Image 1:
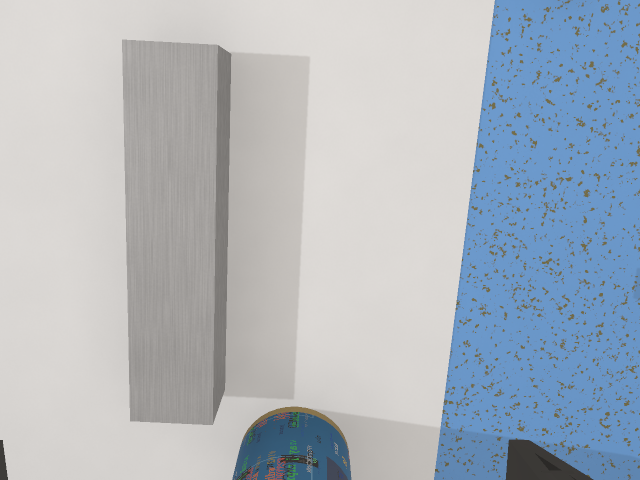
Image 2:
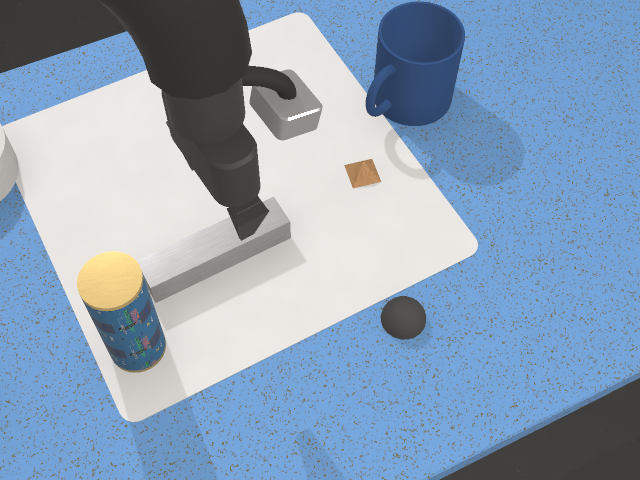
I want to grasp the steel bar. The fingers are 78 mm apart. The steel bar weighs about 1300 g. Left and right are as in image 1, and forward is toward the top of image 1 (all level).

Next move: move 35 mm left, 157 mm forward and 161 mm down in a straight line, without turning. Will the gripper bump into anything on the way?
No.
